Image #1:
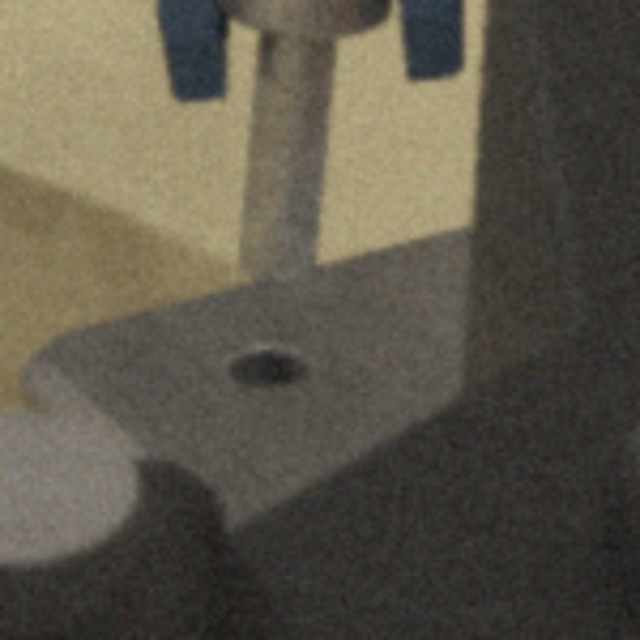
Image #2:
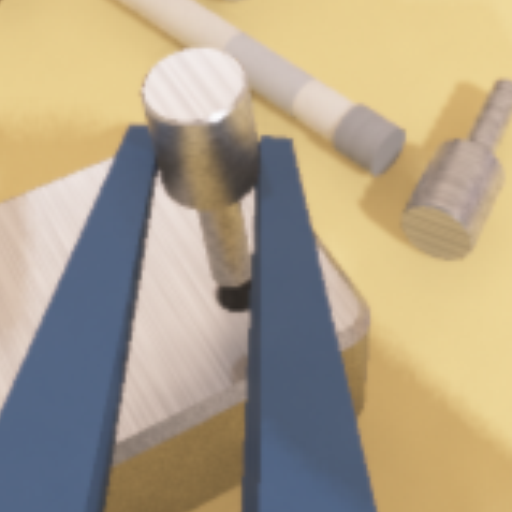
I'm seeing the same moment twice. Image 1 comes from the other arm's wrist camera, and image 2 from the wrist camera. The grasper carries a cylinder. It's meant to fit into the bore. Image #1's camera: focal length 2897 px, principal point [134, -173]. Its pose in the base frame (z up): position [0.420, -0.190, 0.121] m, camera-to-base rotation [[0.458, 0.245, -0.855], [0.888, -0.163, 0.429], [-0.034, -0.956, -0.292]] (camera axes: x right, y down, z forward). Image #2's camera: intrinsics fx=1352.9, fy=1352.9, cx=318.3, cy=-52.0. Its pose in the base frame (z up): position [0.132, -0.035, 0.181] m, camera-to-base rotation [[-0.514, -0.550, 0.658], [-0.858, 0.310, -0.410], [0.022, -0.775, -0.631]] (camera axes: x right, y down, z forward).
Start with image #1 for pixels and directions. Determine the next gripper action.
Swing the cylinder's top 6° left, pivoting on its tip. Move the cylinder 0.7 mm left and 1.8 mm toward the camera. Then push it straight in.

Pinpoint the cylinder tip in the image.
[275, 273]

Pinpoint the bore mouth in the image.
[268, 365]

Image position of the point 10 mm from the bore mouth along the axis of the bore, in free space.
[265, 248]

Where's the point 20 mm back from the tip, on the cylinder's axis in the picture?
[298, 33]

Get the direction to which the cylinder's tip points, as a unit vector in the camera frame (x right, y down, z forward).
[-0.07, 0.96, 0.29]

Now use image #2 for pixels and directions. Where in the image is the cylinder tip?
[232, 273]

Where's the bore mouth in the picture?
[238, 292]

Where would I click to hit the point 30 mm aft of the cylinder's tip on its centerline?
[203, 132]

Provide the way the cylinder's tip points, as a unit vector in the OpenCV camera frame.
[0.08, 0.76, 0.64]

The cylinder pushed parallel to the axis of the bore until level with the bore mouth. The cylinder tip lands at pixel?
[233, 302]

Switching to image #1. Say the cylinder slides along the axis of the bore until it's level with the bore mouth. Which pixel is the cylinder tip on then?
[277, 354]

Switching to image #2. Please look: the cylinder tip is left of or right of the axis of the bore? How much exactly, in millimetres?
left, 0.8 mm
